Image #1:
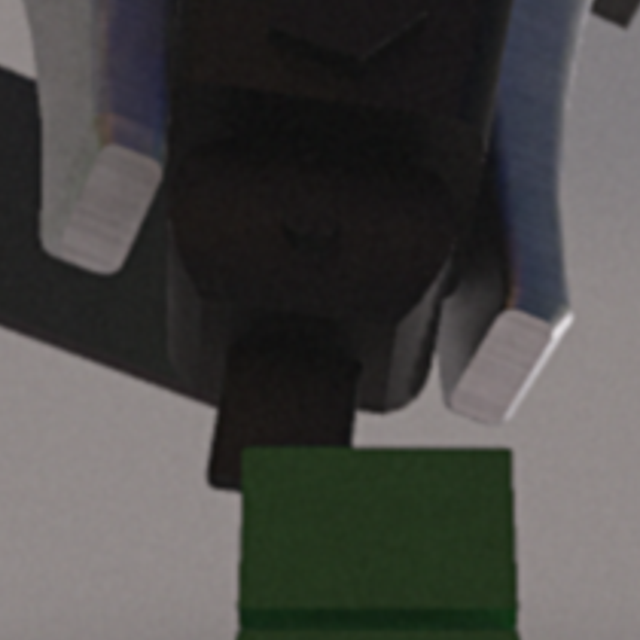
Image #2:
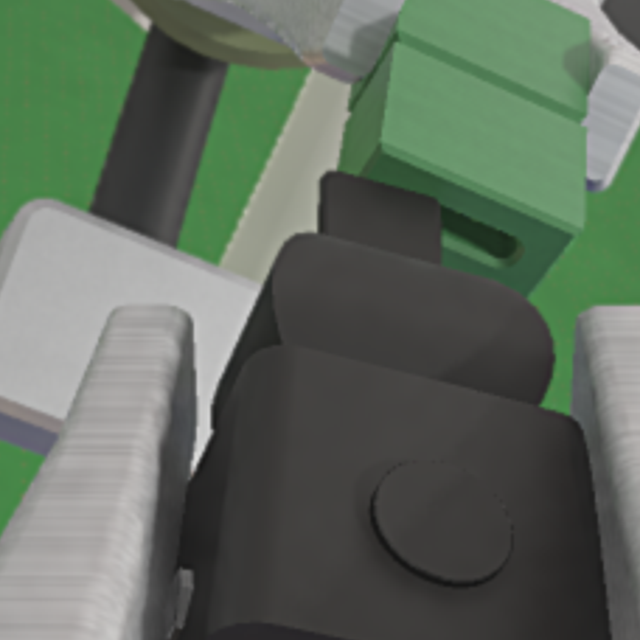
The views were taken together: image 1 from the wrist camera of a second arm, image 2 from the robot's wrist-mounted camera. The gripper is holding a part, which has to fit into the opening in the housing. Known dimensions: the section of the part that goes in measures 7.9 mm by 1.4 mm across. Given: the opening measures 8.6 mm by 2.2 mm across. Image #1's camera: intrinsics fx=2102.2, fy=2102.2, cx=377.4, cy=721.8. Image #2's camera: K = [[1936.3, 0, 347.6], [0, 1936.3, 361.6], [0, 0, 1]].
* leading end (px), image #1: (275, 490)
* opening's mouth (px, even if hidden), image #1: (377, 486)
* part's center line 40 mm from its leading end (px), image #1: (348, 2)
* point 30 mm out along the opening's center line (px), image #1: (377, 96)
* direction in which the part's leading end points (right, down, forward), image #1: [-0.09, 0.85, -0.52]
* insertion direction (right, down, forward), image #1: [0.00, 0.86, -0.51]
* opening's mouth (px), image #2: (454, 230)
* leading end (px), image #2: (380, 190)
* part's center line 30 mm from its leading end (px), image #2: (378, 586)
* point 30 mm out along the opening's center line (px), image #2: (415, 613)
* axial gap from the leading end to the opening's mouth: 0.1 cm
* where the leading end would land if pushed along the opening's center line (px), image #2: (381, 185)
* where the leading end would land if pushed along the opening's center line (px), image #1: (274, 498)
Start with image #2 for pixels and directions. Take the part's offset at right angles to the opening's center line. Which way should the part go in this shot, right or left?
It should go right.
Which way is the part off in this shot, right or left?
It's off to the left.
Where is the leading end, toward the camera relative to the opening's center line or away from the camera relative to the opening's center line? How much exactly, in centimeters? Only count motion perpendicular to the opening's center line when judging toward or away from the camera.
toward, 0.3 cm
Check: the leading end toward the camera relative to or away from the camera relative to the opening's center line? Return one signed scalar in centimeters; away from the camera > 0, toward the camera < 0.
-0.3
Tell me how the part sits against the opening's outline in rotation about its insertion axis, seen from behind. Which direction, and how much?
Counterclockwise, 5.5 degrees
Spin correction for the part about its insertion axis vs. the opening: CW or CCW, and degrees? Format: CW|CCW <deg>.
CW 5.5
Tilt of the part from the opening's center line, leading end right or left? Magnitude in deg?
left, 5.3°
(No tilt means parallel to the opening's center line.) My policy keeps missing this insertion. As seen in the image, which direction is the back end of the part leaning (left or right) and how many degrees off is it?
Right, 5.3 degrees
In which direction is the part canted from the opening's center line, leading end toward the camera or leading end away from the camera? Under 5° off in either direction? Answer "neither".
neither
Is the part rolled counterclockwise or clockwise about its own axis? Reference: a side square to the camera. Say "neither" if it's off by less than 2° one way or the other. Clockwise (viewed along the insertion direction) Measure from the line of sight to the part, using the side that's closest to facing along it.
clockwise
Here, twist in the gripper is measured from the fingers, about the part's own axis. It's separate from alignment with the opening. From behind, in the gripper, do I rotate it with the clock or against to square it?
against
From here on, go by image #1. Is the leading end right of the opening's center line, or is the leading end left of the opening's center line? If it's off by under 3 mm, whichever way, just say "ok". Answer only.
left
